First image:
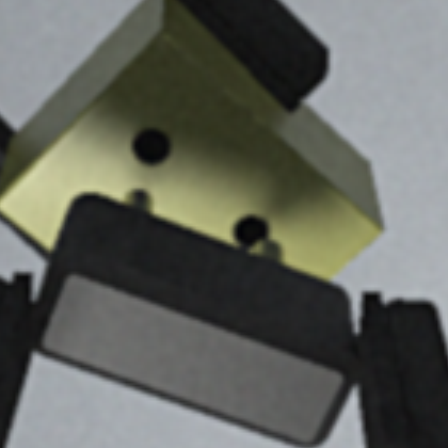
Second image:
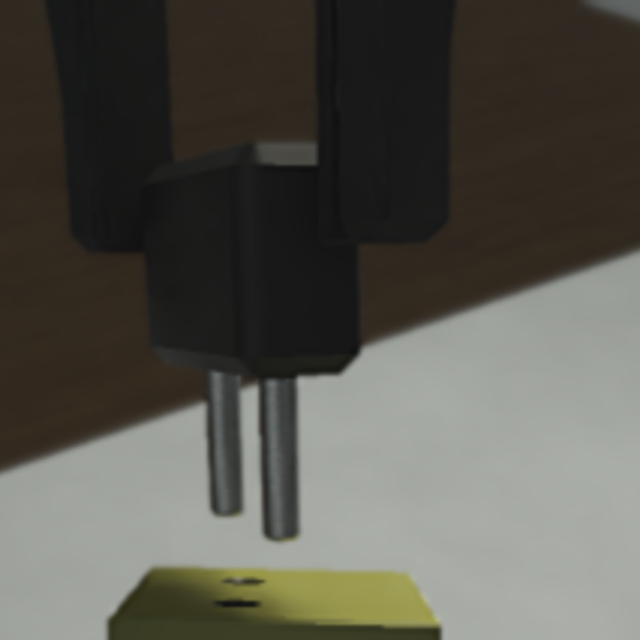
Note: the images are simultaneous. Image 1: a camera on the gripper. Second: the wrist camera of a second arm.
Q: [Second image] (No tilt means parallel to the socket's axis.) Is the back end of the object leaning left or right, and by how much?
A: Left, 3°
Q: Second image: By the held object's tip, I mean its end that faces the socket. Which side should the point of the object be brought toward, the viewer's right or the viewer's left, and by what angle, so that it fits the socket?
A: The viewer's left, 3°
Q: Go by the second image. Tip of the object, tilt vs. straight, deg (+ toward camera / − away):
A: -4°
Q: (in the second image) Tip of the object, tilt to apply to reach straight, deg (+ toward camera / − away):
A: 4°
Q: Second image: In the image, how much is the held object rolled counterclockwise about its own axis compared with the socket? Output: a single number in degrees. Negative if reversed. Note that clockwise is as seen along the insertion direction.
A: 21
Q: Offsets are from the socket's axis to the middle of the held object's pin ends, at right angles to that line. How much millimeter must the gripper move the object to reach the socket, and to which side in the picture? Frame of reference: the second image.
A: 1.4 mm to the left
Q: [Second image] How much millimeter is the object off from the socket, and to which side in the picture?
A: 1.4 mm to the right
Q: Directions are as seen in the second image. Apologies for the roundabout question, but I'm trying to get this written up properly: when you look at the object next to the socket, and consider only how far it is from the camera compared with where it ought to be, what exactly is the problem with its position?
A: It's too far from the camera
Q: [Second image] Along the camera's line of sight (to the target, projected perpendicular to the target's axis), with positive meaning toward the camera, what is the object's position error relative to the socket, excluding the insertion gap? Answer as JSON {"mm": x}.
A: {"mm": -1.5}
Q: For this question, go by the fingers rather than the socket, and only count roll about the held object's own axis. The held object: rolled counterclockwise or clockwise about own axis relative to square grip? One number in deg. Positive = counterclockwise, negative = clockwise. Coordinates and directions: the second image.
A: -19
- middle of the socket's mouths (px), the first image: (202, 190)
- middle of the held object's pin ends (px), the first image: (204, 227)
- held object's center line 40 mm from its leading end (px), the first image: (193, 358)
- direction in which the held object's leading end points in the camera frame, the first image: [-0.01, -0.45, 0.89]
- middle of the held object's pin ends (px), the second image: (253, 526)
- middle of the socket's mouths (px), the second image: (240, 591)
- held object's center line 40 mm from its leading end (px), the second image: (241, 162)
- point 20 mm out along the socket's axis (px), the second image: (242, 418)
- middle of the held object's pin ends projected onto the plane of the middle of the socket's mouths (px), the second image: (252, 590)
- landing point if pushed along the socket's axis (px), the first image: (204, 203)
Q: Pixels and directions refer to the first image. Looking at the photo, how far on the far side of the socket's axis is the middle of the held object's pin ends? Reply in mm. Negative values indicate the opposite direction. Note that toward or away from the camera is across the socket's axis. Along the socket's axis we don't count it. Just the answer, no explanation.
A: 2.0
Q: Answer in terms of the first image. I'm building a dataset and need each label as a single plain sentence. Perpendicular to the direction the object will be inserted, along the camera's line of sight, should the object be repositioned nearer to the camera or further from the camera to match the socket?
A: It should be repositioned nearer to the camera.
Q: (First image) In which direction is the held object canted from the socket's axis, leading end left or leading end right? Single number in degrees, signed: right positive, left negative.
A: 1
